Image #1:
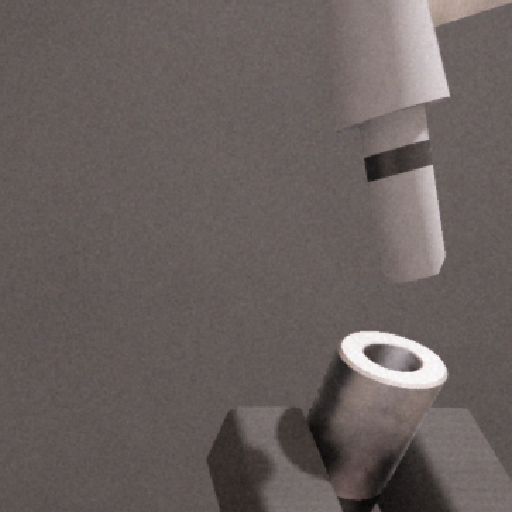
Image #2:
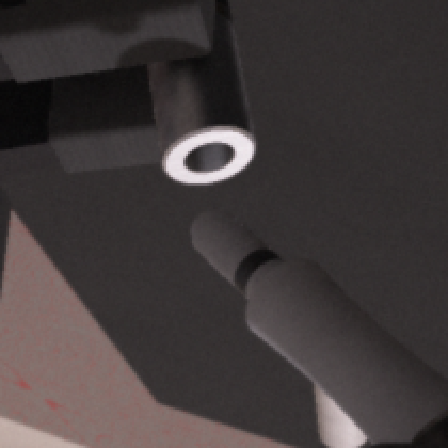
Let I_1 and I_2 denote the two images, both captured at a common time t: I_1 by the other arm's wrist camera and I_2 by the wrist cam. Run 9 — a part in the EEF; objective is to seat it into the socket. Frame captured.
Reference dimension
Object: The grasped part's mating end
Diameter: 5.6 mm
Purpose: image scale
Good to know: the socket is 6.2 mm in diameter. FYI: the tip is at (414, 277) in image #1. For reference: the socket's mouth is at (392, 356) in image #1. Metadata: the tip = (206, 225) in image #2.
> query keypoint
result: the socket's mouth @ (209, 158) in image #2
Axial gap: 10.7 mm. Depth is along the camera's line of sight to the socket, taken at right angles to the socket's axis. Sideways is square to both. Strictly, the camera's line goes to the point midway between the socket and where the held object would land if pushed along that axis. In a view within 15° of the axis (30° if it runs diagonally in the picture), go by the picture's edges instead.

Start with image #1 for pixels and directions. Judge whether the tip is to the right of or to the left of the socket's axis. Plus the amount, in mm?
Left, 1 mm

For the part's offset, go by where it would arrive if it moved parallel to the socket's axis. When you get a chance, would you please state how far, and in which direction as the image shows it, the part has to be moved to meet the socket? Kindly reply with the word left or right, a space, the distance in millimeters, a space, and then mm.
right 1 mm

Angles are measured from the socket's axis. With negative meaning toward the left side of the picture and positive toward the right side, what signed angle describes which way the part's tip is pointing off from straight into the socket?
+30°

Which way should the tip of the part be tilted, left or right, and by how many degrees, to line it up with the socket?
Left, 30 degrees

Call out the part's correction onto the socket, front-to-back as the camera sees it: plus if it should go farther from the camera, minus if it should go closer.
+3 mm

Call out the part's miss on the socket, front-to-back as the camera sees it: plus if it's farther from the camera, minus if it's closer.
-3 mm

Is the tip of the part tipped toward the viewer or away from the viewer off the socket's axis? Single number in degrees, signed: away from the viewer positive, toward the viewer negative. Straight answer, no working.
-13

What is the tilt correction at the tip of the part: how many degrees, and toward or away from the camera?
13° away from the camera
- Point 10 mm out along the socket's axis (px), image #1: (431, 278)
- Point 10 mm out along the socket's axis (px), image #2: (221, 228)
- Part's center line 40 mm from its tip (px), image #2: (425, 427)
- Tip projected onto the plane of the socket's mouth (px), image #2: (193, 149)
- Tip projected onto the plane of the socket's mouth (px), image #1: (373, 362)
